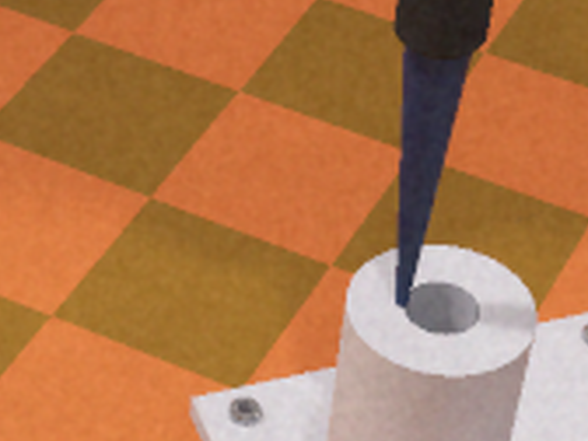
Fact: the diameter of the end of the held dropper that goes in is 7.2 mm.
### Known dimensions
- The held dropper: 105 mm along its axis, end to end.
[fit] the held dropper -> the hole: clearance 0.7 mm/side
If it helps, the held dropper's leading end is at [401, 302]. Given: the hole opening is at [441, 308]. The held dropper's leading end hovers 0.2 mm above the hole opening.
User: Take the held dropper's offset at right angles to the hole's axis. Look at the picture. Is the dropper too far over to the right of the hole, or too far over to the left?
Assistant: left
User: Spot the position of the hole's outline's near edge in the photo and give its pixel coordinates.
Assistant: [437, 334]
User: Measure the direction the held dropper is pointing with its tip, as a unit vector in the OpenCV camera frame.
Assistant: [-0.04, 0.69, 0.72]
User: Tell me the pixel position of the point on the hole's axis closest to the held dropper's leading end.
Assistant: [441, 307]
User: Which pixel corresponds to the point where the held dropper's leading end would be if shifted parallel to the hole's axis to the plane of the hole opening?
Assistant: [401, 304]
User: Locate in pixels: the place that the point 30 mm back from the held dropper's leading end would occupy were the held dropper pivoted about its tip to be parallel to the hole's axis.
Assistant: [436, 88]
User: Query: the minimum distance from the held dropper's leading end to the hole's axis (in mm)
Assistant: 5 mm
